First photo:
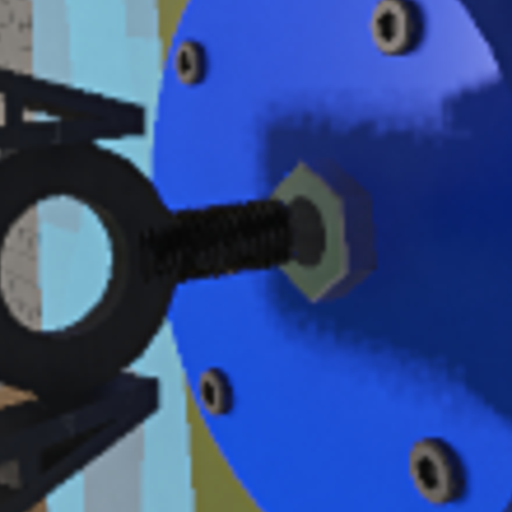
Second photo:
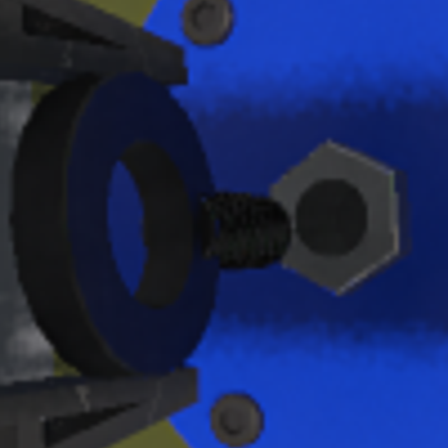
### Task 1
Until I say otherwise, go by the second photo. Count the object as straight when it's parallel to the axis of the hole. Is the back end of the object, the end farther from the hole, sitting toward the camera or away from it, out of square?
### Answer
Toward the camera

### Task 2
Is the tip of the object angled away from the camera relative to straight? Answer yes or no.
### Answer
yes

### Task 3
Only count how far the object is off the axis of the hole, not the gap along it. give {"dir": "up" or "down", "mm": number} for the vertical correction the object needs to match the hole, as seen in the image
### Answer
{"dir": "up", "mm": 2}

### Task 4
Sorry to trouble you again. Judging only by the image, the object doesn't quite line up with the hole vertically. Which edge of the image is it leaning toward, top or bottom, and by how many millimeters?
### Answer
Bottom, 2 mm

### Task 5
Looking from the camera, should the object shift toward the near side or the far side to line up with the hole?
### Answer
Near side

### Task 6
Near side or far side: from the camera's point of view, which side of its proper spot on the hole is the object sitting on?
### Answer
Far side
